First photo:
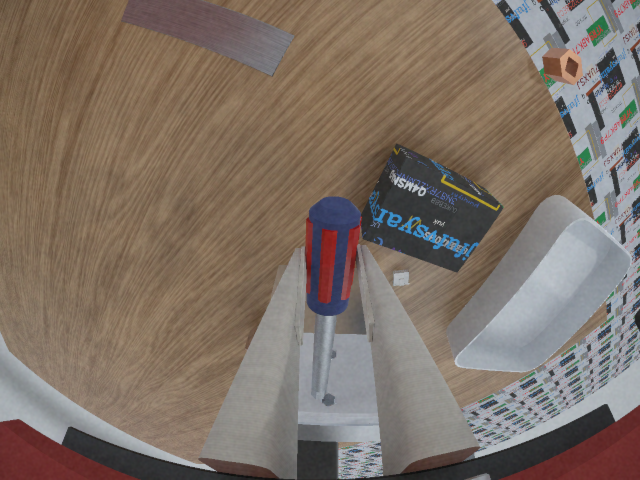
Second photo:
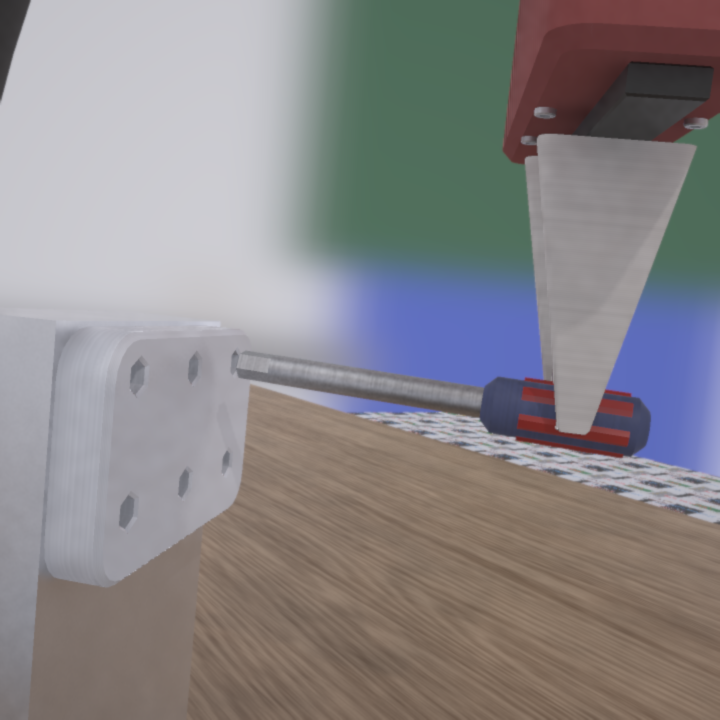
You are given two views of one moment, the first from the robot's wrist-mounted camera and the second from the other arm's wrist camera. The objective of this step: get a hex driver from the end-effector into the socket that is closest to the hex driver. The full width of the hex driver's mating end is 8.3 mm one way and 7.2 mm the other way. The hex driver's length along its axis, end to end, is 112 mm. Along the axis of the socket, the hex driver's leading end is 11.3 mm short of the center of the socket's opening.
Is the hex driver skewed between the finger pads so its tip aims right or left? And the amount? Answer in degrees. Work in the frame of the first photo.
Left, 6°

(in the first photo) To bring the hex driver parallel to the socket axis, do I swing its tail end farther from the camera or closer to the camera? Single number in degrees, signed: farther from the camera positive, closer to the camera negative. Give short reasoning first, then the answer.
If it were straight, the hex driver would be seen about 26° from end-on
It's seen about 28° from end-on
Its tail end leans 28 - 26 = 2° farther from the camera, so its tip points closer to the camera
Answer: -2

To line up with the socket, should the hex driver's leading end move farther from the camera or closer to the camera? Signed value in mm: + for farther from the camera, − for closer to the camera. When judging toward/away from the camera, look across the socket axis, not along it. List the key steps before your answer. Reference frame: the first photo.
The first photo: tip at (318, 394), socket at (328, 398)
The second photo: tip at (240, 363), socket at (195, 368)
Let g be the gap along the axis, d the offset away from the first photo's camera, and s the offset to the right in the first photo
s ≈ -5.7 mm
In the first photo it looks 2.4 mm out along the axis: 0.42 g + 0.91 d + 0.03 s = 2.4
In the second photo it looks 12.5 mm out along the axis: 0.92 g + 0.04 d - 0.39 s = 12.5
Solving: g = 11.3 mm, d = -2.4 mm
Answer: 2.4

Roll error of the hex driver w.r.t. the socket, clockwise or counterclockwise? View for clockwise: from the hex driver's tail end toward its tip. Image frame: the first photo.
Clockwise

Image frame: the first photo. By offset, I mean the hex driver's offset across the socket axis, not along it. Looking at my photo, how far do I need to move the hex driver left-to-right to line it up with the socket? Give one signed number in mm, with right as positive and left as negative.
+5.7 mm

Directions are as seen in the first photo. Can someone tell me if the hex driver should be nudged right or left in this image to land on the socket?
It should be nudged right.

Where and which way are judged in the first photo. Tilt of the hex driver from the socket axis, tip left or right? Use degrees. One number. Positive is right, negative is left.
-2

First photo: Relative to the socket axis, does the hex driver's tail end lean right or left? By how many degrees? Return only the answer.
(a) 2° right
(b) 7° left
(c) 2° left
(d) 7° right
a
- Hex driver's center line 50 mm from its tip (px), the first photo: (323, 339)
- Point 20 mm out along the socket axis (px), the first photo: (329, 383)
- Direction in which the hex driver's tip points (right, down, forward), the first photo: [-0.05, 0.85, 0.53]
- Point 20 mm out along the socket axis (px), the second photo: (262, 376)
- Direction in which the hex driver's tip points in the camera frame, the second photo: [-0.96, -0.15, 0.22]
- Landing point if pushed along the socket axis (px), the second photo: (204, 359)
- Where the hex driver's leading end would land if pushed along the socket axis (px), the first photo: (318, 402)

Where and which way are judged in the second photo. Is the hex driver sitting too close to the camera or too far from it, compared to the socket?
Too far

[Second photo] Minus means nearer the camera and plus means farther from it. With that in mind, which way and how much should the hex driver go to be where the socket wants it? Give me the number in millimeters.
-5.4 mm
